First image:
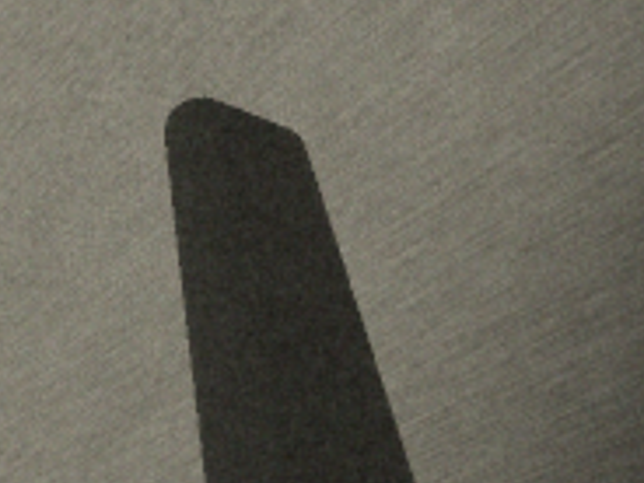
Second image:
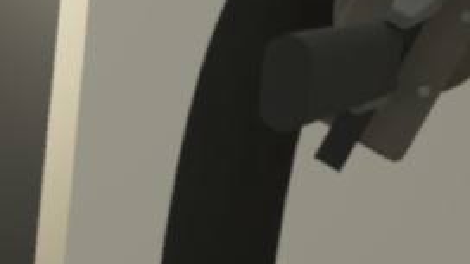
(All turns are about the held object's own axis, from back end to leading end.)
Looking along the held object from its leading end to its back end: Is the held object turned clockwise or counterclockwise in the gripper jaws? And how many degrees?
counterclockwise, 23°

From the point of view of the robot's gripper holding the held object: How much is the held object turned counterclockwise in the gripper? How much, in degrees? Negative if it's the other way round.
-23

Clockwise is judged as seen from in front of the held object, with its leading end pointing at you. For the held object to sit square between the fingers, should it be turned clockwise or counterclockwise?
clockwise

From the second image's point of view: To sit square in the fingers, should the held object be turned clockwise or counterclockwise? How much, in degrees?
clockwise, 23°
